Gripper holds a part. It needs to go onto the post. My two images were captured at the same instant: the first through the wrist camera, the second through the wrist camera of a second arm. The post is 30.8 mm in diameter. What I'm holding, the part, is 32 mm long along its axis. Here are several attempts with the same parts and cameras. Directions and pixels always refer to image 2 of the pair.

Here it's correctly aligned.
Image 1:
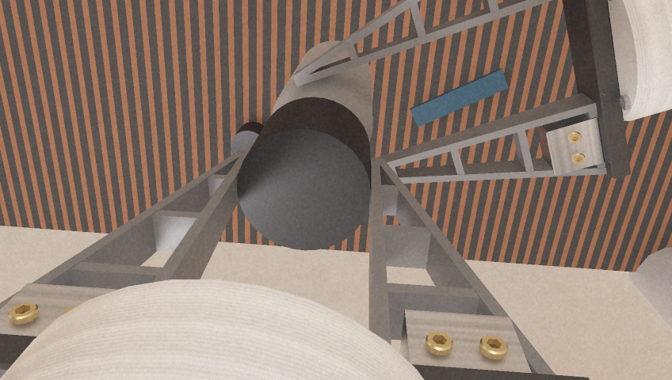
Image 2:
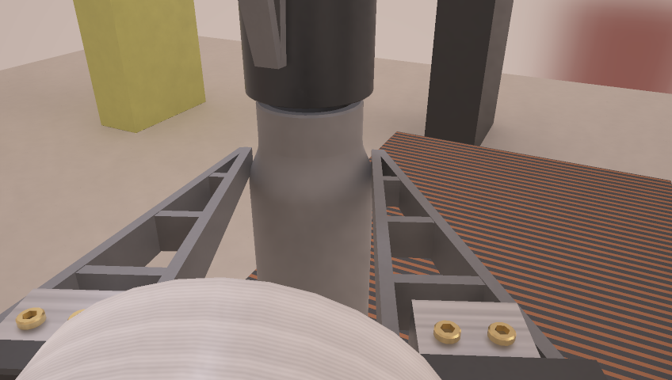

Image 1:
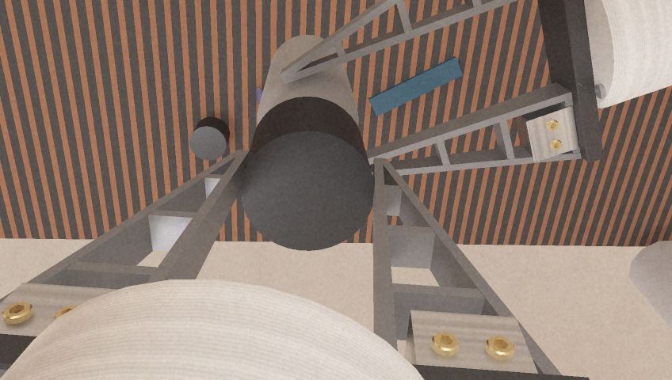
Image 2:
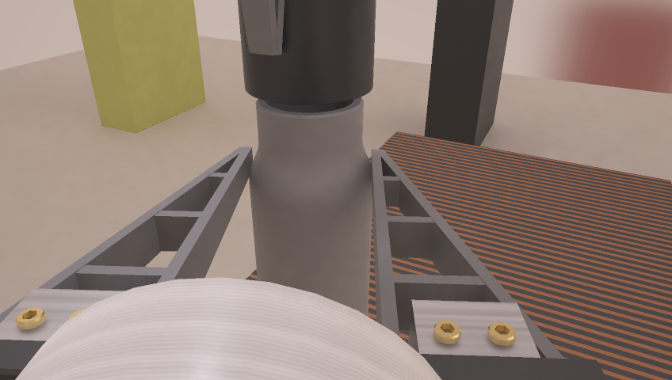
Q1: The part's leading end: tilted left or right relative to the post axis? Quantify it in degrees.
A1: 0°

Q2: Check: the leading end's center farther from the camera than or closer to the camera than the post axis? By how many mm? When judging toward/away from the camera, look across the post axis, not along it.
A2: Farther, 0.2 mm

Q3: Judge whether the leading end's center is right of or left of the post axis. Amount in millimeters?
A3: Left, 0.1 mm

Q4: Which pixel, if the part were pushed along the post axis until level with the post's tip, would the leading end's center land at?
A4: (309, 98)

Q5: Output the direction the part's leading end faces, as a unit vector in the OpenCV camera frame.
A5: [0.00, 0.89, 0.45]

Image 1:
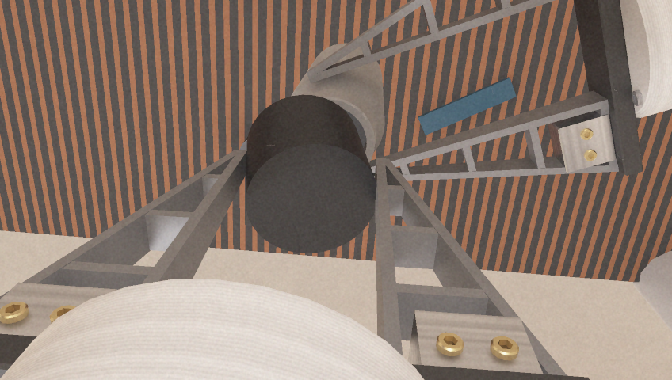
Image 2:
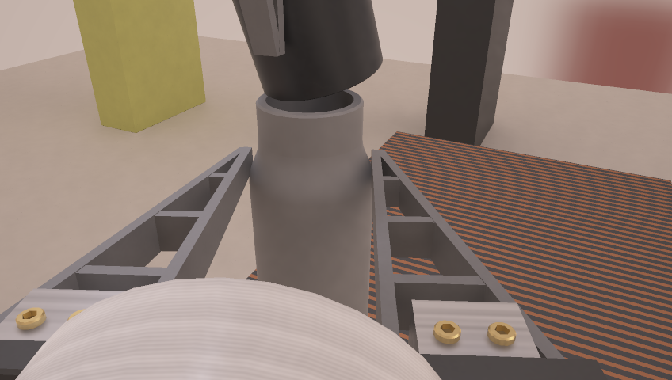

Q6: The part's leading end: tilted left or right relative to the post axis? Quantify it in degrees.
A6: Right, 14°

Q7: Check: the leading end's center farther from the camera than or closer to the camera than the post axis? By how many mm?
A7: Farther, 6.9 mm

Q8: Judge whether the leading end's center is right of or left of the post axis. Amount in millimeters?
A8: Right, 3.7 mm

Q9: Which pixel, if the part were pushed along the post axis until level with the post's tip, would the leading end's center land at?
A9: (322, 91)

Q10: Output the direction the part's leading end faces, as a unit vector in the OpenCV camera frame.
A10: [0.24, 0.80, 0.55]

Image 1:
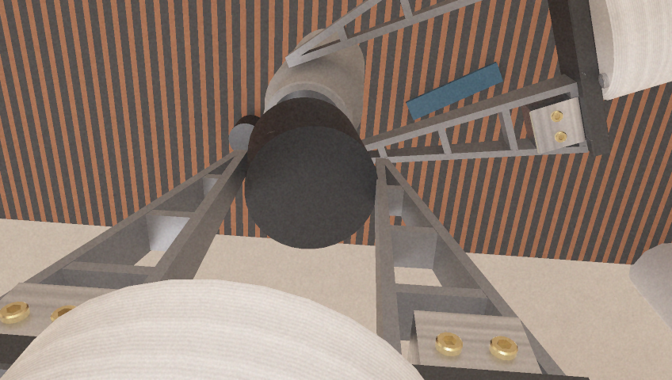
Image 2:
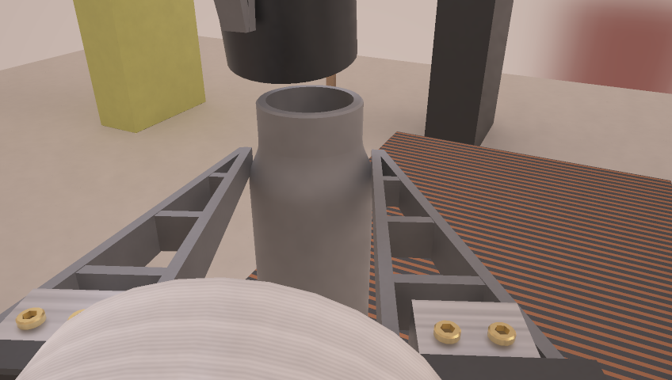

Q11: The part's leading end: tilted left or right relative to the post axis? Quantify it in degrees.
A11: Right, 3°

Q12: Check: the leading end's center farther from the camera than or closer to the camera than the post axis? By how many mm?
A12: Farther, 1.8 mm

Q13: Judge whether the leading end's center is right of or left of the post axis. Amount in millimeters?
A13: Left, 4.5 mm

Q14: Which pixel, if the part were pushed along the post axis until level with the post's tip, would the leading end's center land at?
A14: (294, 97)

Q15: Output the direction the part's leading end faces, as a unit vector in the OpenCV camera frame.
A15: [0.05, 0.79, 0.61]

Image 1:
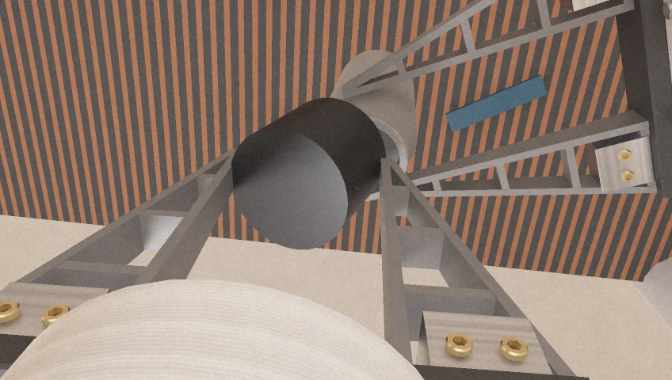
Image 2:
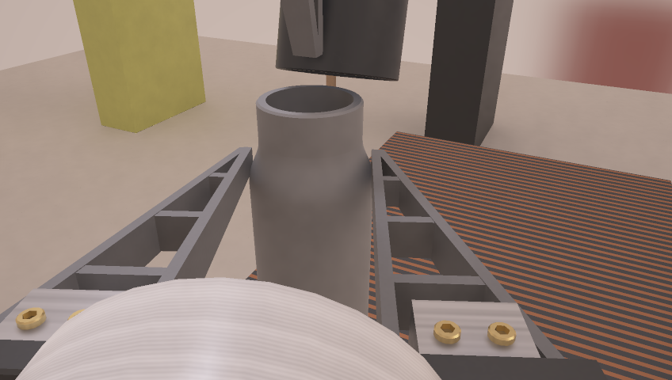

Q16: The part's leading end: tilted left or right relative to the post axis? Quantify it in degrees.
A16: Left, 6°

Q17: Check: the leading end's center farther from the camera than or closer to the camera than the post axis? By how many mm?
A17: Farther, 6.4 mm

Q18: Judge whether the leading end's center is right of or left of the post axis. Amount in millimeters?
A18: Right, 8.0 mm

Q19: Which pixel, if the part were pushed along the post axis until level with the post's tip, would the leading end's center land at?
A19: (337, 92)

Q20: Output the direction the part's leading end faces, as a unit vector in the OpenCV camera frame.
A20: [-0.10, 0.98, 0.20]
